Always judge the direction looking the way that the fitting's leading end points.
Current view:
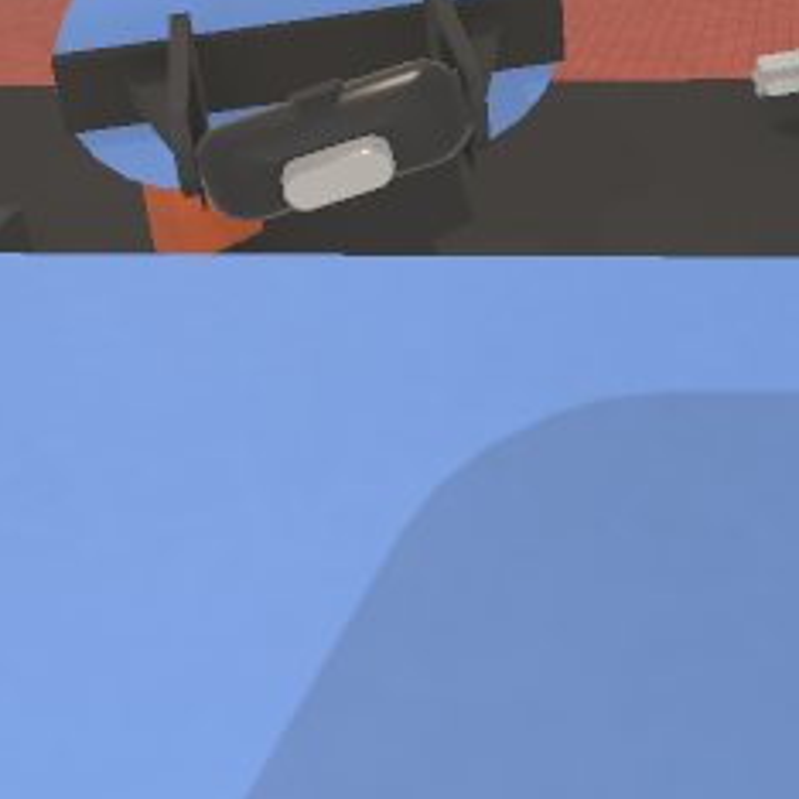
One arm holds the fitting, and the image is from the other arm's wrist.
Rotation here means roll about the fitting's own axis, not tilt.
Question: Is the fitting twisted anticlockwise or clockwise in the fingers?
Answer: Clockwise
